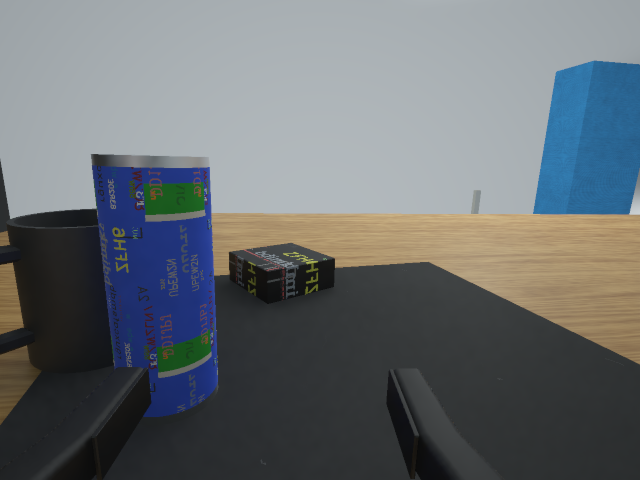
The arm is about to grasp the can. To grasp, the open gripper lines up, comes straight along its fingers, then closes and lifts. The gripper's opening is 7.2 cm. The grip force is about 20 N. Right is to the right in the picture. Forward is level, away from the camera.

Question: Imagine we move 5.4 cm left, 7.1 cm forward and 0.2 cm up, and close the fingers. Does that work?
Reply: No.
